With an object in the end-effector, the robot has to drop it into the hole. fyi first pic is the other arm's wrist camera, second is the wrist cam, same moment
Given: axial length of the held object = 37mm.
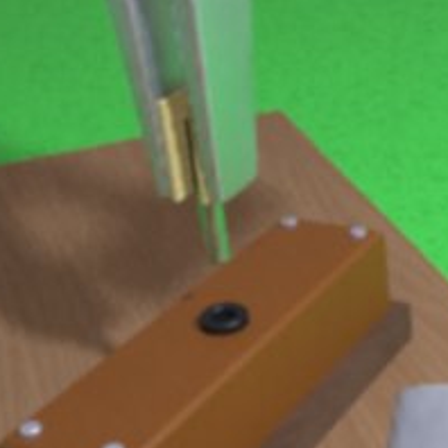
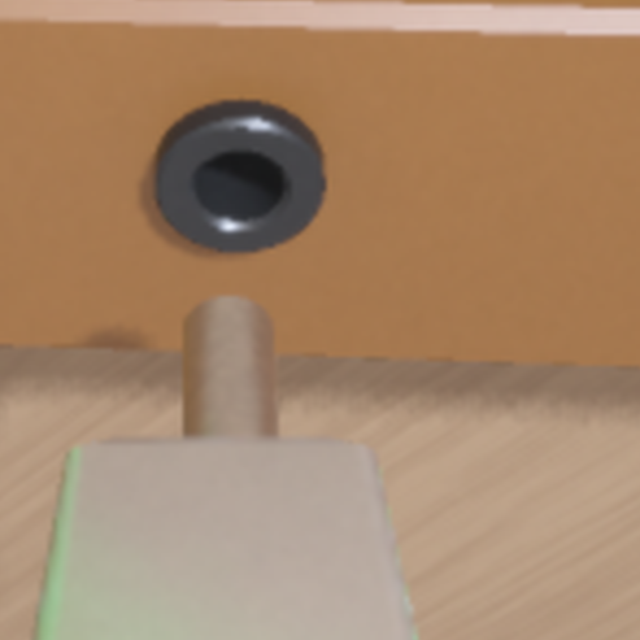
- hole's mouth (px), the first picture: [223, 313]
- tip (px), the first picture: [217, 261]
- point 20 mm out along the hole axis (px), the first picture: [212, 241]
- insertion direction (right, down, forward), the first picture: [0.08, 0.91, 0.41]
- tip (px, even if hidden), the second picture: [227, 322]
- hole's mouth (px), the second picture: [239, 191]
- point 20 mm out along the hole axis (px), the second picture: [246, 384]
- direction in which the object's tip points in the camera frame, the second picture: [0.06, -0.59, 0.80]
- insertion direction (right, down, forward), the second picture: [0.06, -0.60, 0.80]
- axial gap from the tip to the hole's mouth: 0.0141 m
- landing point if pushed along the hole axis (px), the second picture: [224, 191]
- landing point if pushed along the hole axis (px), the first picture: [225, 311]

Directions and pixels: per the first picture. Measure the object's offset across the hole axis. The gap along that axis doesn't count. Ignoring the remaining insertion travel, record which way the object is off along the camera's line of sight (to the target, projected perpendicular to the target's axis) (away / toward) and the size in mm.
Away, 0.9 mm

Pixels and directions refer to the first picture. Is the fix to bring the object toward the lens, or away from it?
Toward the lens, 0.9 mm.

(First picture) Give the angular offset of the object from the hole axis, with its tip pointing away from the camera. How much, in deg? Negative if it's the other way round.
0.2
